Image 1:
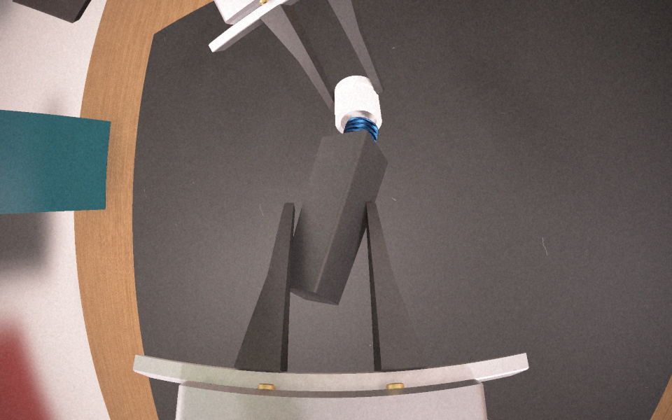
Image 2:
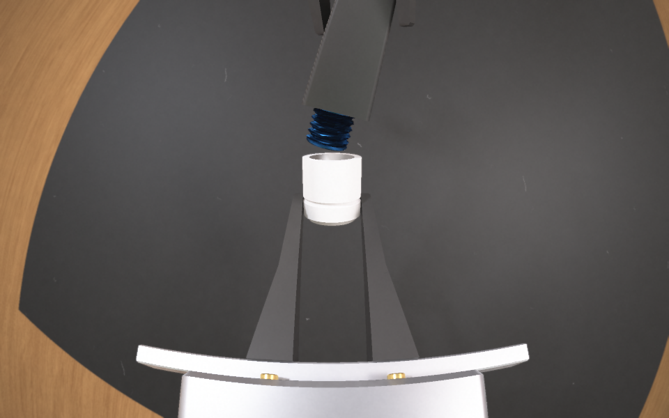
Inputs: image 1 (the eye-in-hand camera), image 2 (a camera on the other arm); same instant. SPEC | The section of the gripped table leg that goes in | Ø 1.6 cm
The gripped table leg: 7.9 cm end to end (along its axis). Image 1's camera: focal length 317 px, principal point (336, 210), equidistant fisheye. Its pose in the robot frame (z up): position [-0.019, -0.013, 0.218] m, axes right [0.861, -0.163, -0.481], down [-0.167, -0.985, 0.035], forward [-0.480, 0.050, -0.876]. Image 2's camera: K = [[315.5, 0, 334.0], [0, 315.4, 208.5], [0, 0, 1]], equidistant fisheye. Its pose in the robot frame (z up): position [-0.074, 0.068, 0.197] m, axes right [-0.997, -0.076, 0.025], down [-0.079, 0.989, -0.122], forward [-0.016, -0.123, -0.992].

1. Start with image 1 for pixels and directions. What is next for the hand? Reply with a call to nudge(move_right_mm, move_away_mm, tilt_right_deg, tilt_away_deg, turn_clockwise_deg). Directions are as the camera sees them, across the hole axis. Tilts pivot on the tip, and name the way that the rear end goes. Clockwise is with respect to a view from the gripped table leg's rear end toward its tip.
nudge(-1.6, 1.5, 17, 2, 0)
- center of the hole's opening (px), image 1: (358, 122)
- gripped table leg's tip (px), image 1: (362, 127)
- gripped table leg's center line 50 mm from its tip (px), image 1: (332, 223)
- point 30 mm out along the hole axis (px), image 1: (362, 174)
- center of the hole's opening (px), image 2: (331, 156)
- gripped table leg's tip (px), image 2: (326, 144)
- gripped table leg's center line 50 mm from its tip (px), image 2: (362, 12)
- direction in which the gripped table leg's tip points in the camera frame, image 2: [-0.25, 0.87, 0.43]
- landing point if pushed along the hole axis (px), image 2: (326, 157)
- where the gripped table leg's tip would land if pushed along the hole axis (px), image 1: (361, 120)
